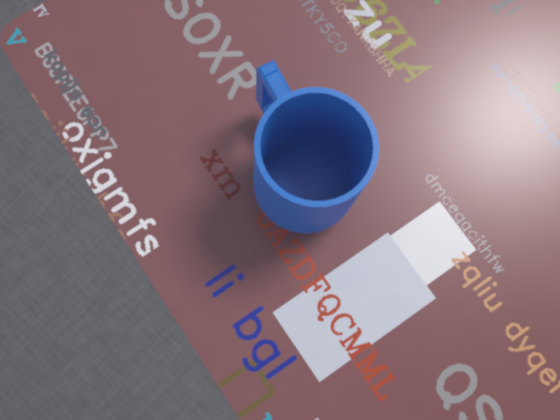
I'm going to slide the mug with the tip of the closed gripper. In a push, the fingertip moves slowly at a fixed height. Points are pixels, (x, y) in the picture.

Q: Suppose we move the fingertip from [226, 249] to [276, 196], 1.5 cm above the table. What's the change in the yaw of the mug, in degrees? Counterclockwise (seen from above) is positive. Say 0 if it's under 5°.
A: 0
